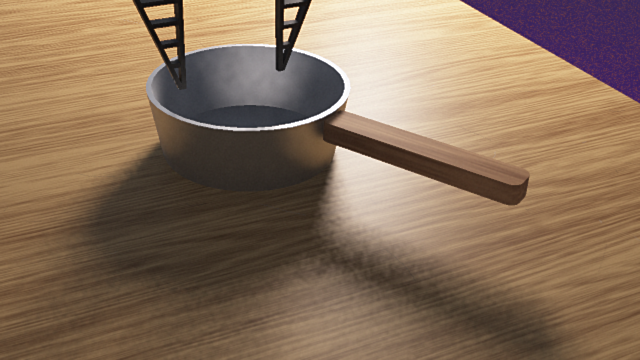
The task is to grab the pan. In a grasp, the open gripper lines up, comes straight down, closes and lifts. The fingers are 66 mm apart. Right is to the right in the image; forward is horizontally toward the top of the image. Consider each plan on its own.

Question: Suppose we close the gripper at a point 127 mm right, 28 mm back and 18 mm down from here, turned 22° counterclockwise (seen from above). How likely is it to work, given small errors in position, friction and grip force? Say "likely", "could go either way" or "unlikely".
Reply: unlikely

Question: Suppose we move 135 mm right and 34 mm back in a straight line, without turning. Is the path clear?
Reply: Yes
